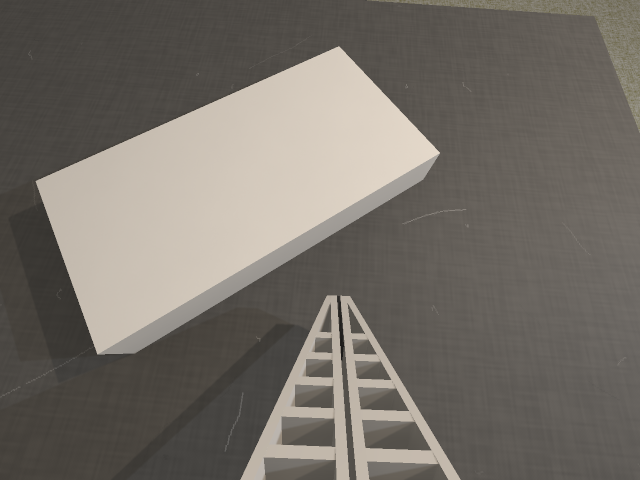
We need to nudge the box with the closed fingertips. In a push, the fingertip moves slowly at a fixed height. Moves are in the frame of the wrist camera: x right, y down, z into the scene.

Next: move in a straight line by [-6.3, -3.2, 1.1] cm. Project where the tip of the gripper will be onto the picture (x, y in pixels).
[213, 241]

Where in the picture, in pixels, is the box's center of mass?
[250, 180]

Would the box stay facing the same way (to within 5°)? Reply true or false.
false

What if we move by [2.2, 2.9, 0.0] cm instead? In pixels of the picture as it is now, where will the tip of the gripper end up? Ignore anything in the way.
[383, 368]
